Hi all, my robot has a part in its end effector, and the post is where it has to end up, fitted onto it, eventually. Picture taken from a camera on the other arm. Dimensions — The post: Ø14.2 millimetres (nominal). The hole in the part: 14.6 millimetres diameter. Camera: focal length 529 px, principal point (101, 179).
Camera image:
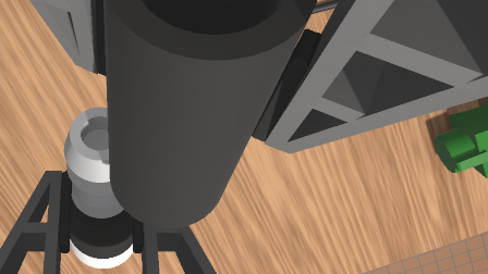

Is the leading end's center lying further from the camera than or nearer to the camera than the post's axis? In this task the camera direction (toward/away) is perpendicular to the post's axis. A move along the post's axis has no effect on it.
nearer

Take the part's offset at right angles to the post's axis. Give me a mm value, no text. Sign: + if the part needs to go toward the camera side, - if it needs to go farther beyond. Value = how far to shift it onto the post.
-7

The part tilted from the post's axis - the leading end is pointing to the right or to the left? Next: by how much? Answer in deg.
1° right

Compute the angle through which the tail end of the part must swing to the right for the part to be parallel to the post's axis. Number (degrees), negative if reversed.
+1

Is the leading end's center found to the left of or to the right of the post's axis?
right

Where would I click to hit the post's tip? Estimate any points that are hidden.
(99, 133)

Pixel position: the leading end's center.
(166, 174)

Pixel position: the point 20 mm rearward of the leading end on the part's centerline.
(179, 116)

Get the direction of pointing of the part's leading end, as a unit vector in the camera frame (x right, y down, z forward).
[0.03, 0.40, 0.92]

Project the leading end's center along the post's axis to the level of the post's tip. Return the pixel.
(166, 176)

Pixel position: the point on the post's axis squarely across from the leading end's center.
(99, 130)

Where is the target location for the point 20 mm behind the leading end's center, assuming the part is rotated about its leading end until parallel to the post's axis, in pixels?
(181, 116)
